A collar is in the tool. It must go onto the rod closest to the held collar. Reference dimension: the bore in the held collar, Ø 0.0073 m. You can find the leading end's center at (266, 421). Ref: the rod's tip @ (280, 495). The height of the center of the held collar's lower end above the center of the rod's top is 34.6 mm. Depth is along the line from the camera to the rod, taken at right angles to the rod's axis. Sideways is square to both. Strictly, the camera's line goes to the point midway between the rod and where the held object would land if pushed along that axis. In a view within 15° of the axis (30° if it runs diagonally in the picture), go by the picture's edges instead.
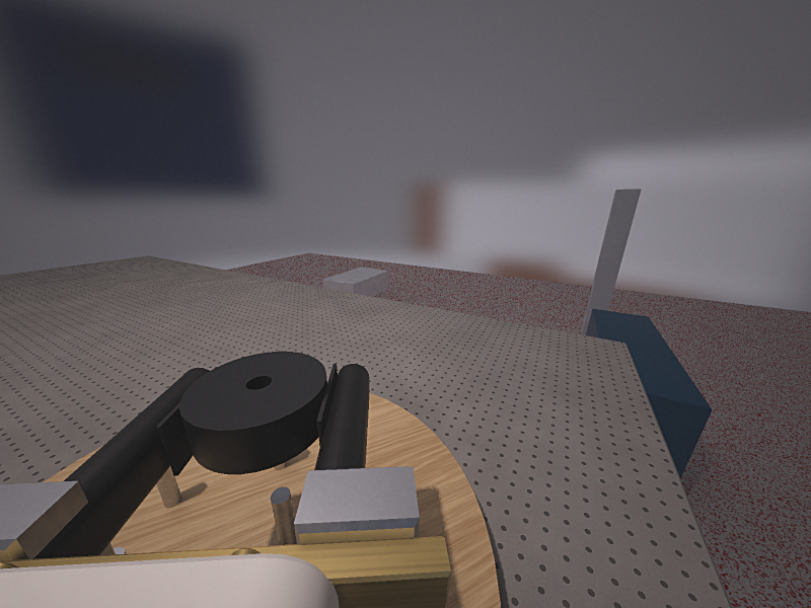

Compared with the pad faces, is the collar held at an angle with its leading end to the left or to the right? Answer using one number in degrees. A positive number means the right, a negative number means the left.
0
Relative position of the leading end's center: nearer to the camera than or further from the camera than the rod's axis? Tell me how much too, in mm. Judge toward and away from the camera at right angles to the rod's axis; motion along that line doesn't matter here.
1.2 mm nearer
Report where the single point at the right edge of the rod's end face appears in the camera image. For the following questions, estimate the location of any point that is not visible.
(290, 491)
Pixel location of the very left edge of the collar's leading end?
(192, 444)
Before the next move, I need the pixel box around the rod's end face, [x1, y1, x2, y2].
[270, 486, 290, 504]
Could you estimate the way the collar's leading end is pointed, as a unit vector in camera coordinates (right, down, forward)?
[0.00, 0.94, 0.34]
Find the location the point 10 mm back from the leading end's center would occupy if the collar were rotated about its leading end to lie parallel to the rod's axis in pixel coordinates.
(261, 395)
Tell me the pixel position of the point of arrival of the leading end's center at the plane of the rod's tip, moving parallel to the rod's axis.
(280, 498)
